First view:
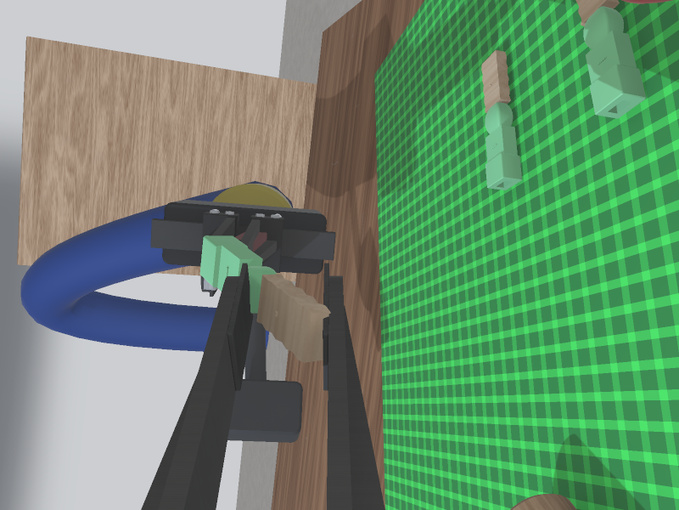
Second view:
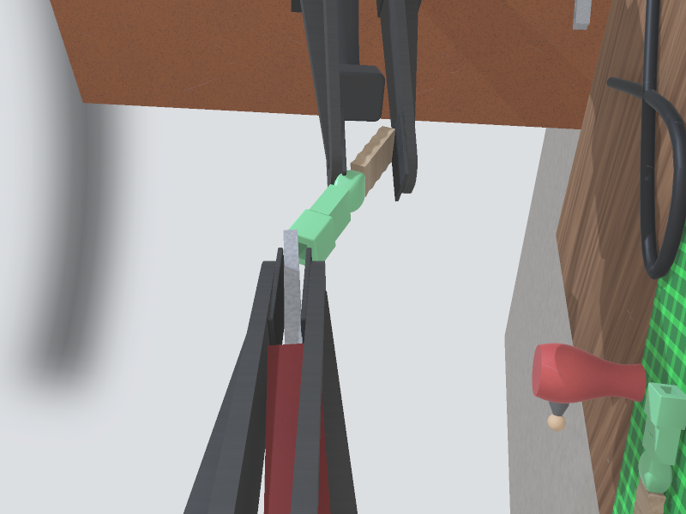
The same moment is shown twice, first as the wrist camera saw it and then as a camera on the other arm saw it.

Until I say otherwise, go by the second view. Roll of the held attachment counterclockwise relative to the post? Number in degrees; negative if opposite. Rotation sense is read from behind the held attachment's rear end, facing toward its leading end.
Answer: -2
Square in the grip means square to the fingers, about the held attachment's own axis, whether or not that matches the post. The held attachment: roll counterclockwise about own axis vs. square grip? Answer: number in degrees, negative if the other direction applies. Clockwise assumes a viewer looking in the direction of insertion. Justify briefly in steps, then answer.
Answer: Across its leading end, its midline runs from (288, 246) to (316, 256)
Square in the fingers, that would run from (288, 244) to (316, 258)
So it's rolled about 10° clockwise
Answer: -10
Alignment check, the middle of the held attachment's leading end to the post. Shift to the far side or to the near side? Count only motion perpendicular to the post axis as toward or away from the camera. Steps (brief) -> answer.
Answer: The second view: leading end at (302, 251), post at (291, 238)
The first view: leading end at (216, 255), post at (209, 280)
Let g be the gap along the axis, d the offset away from the second view's camera, and s the offset to the right in the second view
s ≈ 3.1 mm
In the second view it looks -4.1 mm out along the axis: 0.57 g - 0.82 d + 0.01 s = -4.1
In the first view it looks -4.8 mm across the axis (down is positive): -0.76 d + 0.65 s = -4.8
Solving: g = 5.7 mm, d = 9.0 mm
Answer: Near side
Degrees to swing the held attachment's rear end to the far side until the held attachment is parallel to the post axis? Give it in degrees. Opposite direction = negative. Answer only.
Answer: 11
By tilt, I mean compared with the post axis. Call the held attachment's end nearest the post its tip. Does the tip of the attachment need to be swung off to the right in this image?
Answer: Yes.
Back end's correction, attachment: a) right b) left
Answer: b
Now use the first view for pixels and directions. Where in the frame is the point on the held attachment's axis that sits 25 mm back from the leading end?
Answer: (248, 281)
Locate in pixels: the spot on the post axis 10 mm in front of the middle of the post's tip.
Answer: (202, 285)
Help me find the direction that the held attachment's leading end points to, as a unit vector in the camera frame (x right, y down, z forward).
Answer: [-0.53, -0.29, 0.80]
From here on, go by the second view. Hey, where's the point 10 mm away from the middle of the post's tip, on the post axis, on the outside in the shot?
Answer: (290, 218)
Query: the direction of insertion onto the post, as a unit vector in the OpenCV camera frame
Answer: [0.09, 0.60, -0.80]
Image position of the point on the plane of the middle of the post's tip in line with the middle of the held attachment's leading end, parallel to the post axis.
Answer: (302, 262)
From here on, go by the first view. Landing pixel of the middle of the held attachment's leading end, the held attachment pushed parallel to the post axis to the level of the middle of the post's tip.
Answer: (220, 253)
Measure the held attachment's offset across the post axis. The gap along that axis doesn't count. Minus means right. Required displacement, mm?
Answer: 3.7 mm
